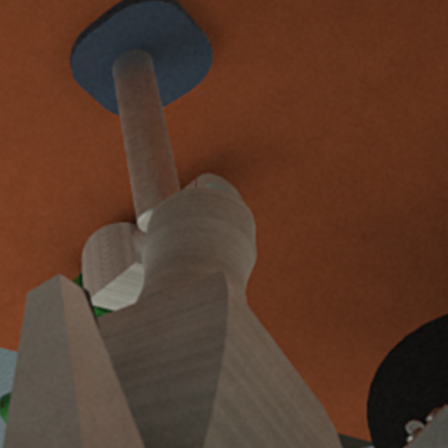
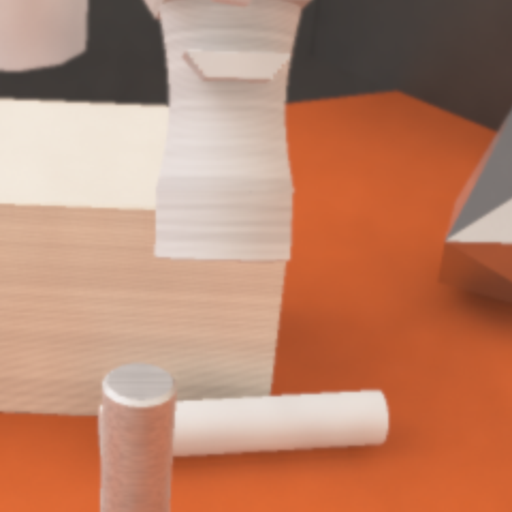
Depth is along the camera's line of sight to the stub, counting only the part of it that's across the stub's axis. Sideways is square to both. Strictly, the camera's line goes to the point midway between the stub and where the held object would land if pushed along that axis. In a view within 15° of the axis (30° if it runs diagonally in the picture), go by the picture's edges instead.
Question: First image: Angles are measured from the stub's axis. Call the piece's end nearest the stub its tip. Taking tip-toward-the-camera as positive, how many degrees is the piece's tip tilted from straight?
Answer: -25 degrees
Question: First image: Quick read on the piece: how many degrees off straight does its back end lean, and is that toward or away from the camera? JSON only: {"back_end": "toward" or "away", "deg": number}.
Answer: {"back_end": "toward", "deg": 25}
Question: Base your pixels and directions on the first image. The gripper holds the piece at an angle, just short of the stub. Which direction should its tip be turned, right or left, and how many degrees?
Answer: Left, 9 degrees
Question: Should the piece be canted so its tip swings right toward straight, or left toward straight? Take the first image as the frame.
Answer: Left
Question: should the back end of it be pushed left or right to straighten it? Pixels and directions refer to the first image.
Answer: right
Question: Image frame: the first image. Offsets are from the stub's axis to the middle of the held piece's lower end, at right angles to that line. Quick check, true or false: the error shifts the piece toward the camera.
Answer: True
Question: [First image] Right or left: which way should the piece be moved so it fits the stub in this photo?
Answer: left
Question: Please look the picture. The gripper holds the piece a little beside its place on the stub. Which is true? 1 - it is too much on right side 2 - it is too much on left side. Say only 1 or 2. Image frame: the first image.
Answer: 1
